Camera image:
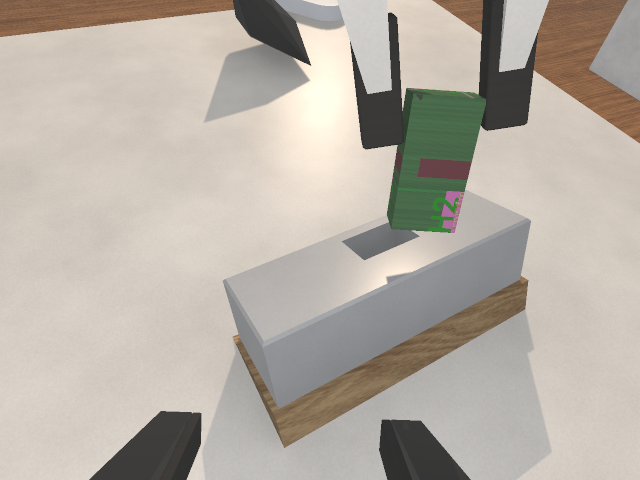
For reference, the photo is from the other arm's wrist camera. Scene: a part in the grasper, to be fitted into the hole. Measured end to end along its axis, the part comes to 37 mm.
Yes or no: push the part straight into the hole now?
No. Swing the part's tail end 9° left and 7° toward the camera, pivoting on its tip. Twist it 29° counterclockwise, as seen from its tail end. Move the part 12.2 mm left and 10.7 mm away from the camera. Then push it straight in.
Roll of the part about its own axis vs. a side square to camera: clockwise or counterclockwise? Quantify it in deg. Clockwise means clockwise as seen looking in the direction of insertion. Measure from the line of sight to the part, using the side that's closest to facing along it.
16° counterclockwise
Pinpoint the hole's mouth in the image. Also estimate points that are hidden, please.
(380, 238)
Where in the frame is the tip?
(419, 224)
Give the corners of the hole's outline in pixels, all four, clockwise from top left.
(341, 241), (394, 219), (420, 236), (364, 260)
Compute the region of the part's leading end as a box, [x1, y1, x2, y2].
[386, 215, 454, 233]
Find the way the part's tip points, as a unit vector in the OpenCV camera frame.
[-0.07, 0.88, 0.47]
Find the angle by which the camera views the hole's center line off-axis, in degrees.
57
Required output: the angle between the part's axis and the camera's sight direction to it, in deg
66
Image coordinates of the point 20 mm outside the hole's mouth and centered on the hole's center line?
(378, 185)
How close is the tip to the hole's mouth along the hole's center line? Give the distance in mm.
12.2 mm
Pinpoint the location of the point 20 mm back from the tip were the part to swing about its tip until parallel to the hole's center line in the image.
(420, 161)
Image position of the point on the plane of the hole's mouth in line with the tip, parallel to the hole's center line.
(418, 257)
